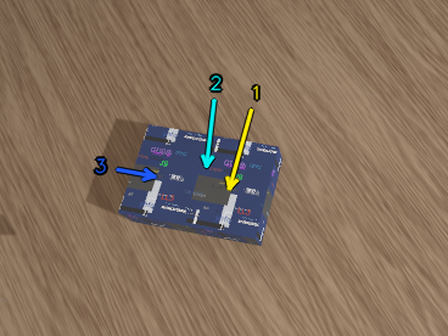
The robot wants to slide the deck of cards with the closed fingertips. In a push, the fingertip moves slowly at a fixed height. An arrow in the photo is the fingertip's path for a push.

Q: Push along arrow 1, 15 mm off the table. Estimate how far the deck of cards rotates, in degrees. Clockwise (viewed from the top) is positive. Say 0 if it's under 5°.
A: 31
